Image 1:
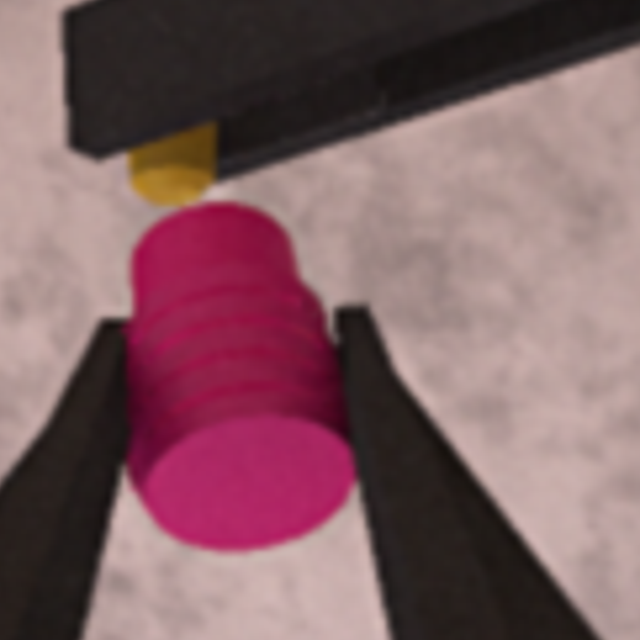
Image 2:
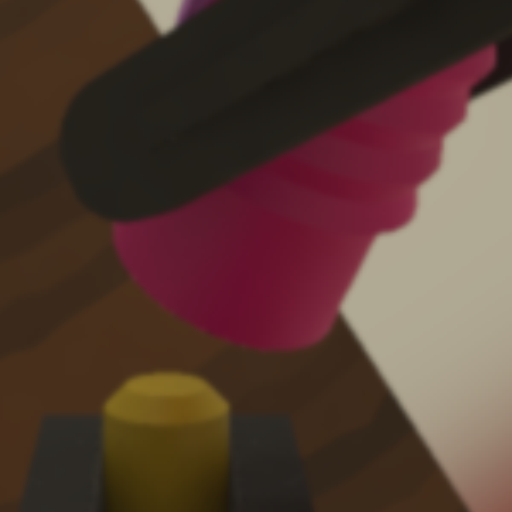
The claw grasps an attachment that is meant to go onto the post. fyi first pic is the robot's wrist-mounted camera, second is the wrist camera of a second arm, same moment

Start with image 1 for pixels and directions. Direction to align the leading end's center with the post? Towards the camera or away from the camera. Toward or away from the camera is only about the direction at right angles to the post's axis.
Away
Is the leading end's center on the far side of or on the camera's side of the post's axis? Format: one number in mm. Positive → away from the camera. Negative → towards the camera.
-9.5
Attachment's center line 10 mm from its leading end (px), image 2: (266, 179)
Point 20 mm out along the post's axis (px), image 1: (177, 340)
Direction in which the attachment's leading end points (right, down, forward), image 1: [-0.13, -0.67, 0.73]
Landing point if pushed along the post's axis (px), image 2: (223, 413)
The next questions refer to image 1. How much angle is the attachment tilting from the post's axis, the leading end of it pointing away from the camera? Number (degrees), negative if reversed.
+31
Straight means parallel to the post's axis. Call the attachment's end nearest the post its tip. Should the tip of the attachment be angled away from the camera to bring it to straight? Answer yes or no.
no
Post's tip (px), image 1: (172, 196)
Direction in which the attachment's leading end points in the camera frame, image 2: [-0.37, 0.87, 0.31]
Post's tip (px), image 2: (166, 384)
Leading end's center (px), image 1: (212, 263)
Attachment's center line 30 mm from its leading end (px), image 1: (243, 444)
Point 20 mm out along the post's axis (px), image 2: (166, 174)
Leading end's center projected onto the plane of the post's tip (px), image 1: (208, 170)
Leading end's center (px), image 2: (222, 270)
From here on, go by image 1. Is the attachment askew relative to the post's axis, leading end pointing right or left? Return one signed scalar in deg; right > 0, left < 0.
-5
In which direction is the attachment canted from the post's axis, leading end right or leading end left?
Left
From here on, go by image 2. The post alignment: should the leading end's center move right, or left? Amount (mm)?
Left, 5.2 mm
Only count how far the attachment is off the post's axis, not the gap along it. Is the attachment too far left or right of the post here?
right
